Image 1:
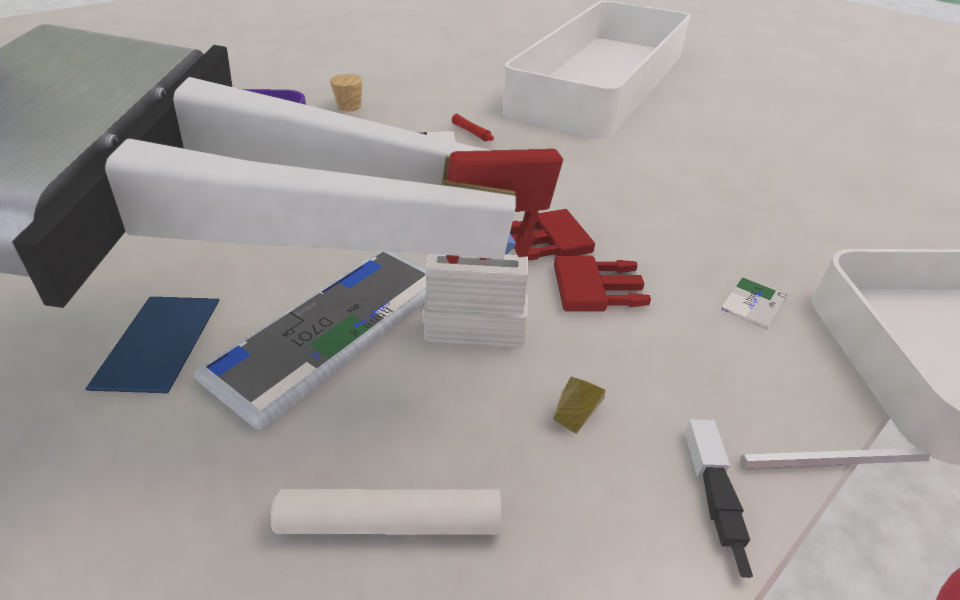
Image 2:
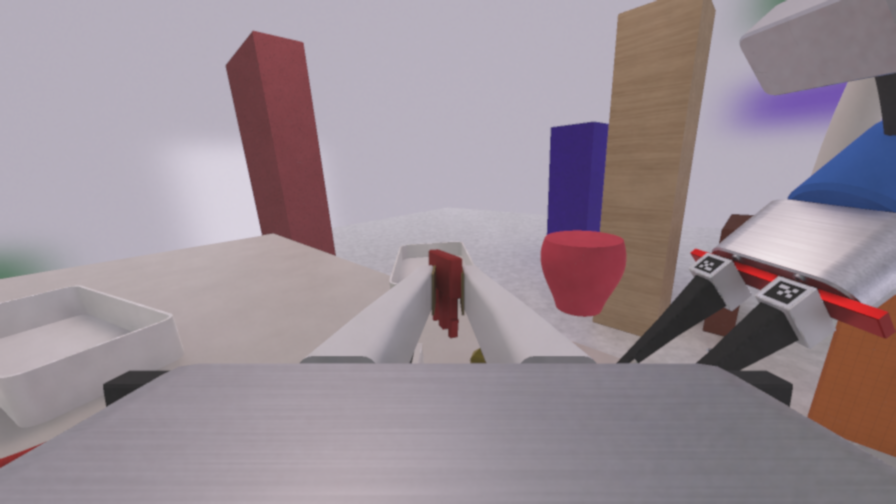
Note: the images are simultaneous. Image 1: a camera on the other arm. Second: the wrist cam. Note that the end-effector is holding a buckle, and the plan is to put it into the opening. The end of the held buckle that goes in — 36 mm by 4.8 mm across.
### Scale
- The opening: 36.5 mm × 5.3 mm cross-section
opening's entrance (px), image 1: (477, 261)
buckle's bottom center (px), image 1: (486, 256)
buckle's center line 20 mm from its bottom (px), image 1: (495, 215)
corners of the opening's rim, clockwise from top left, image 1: (437, 255), (518, 260), (518, 267), (435, 262)
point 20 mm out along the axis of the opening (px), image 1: (478, 223)
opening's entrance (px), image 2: (407, 363)
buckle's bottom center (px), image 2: (444, 327)
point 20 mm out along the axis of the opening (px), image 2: (404, 333)
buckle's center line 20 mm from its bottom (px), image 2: (444, 295)
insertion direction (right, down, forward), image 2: [0.05, 0.96, 0.27]
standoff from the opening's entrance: 20.5 mm
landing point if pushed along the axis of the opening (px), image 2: (445, 357)
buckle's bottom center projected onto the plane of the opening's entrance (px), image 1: (485, 296)
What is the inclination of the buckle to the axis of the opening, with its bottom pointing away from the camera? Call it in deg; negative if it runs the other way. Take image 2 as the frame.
-7
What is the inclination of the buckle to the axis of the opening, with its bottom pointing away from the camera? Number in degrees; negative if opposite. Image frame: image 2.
-7
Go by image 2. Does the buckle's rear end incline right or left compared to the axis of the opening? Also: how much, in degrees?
4° right
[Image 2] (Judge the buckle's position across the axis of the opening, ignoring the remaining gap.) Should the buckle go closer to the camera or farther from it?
Closer
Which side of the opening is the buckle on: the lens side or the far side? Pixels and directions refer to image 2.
the far side
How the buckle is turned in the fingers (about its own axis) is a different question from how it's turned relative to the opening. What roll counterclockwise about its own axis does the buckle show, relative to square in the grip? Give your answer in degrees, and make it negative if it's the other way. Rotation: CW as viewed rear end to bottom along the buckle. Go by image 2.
21
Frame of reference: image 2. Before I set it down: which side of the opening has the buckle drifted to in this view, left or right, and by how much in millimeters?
Right, 23.7 millimeters
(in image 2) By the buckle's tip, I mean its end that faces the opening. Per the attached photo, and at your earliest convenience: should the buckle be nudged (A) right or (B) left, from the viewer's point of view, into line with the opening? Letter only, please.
B
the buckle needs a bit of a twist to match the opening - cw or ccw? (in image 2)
cw
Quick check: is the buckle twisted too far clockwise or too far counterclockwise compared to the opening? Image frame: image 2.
counterclockwise
